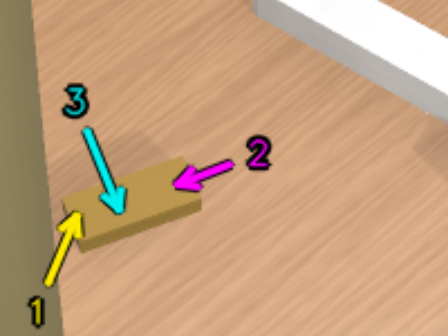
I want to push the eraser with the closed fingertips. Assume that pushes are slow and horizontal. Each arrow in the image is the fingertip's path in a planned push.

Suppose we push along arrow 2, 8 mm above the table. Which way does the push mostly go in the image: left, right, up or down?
left

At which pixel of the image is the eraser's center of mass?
(131, 204)

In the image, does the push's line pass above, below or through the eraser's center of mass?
Through it

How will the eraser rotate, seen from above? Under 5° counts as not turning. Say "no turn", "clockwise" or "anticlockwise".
no turn
